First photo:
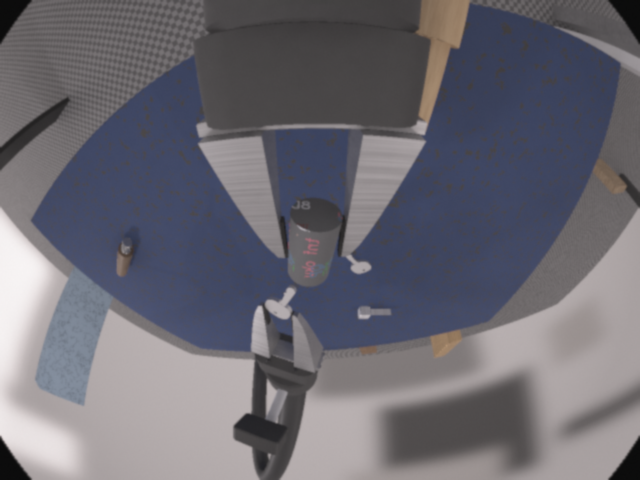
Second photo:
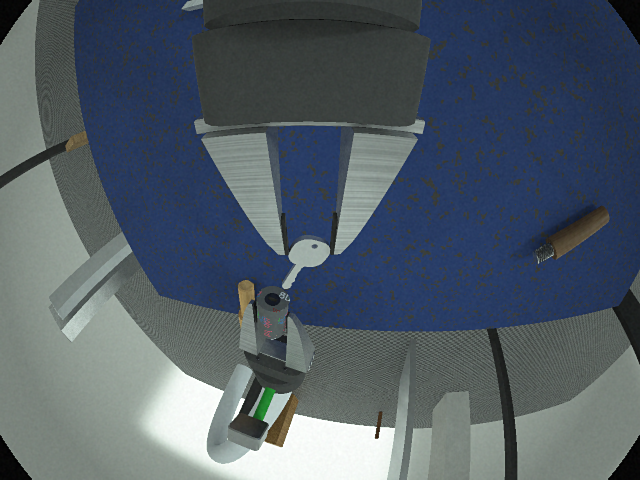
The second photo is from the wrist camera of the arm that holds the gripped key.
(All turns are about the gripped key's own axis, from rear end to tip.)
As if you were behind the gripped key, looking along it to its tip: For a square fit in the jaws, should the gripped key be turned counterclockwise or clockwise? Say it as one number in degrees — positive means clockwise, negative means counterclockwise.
5.1
